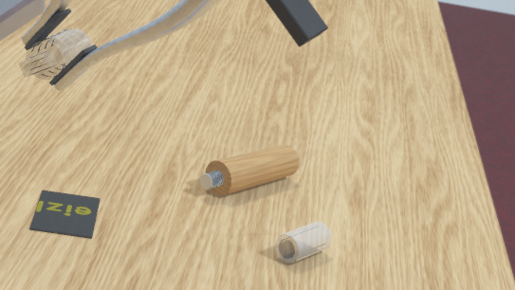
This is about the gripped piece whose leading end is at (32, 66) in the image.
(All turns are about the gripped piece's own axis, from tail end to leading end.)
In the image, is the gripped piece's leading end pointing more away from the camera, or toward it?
toward
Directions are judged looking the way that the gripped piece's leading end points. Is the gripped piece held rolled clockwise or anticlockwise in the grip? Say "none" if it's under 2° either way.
anticlockwise
